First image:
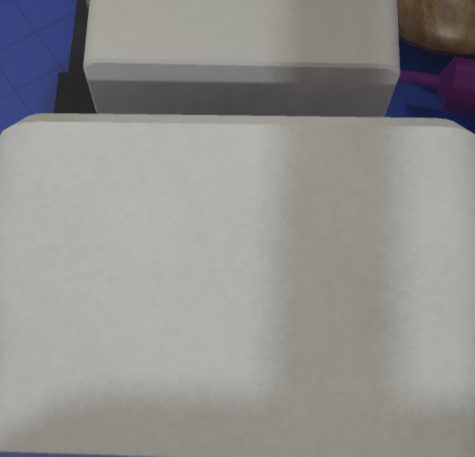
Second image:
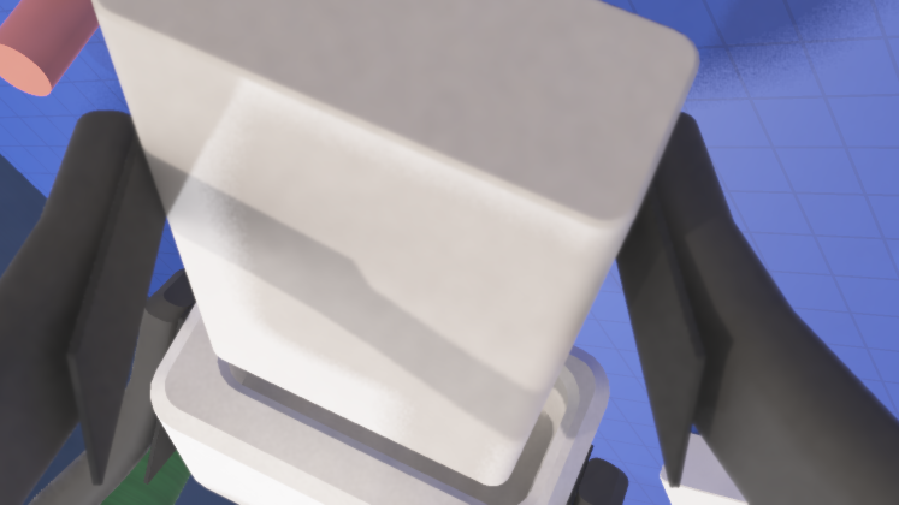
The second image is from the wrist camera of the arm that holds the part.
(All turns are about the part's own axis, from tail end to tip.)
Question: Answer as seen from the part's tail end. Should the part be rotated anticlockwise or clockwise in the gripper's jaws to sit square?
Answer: Anticlockwise

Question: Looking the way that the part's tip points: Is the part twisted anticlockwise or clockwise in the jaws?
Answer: Clockwise

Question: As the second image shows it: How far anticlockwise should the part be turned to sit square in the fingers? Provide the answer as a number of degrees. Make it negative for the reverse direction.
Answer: 25
